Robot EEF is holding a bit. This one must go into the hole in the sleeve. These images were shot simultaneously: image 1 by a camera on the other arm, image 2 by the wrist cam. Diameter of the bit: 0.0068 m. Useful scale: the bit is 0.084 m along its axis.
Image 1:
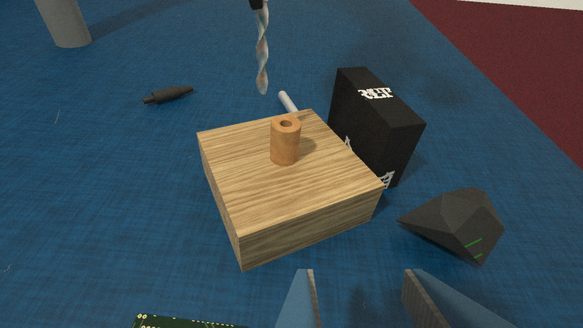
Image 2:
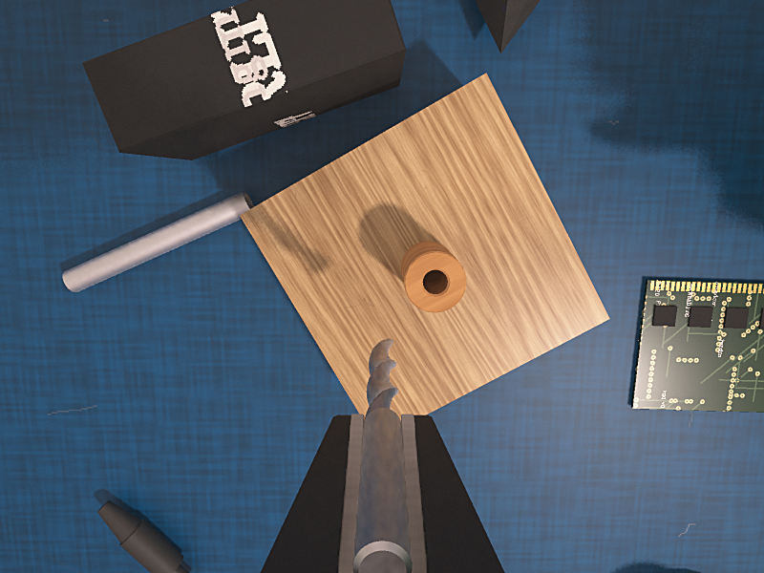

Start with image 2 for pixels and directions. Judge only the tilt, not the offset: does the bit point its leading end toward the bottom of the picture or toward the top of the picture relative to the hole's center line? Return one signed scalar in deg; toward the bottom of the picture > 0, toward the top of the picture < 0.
0
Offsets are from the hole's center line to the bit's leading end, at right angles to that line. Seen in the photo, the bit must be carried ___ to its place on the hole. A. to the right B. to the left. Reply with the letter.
A
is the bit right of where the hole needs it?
no
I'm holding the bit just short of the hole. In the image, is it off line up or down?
down
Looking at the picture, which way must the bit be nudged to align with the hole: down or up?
Up
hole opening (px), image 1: (286, 122)
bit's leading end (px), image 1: (261, 91)
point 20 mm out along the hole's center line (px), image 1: (288, 90)
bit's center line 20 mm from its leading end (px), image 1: (261, 57)
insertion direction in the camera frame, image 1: [-0.06, 0.73, 0.69]
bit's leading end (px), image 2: (382, 346)
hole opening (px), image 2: (435, 282)
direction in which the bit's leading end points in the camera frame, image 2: [0.00, -0.17, 0.98]
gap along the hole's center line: 9.8 mm
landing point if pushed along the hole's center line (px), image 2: (382, 336)
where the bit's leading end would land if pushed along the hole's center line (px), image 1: (262, 106)
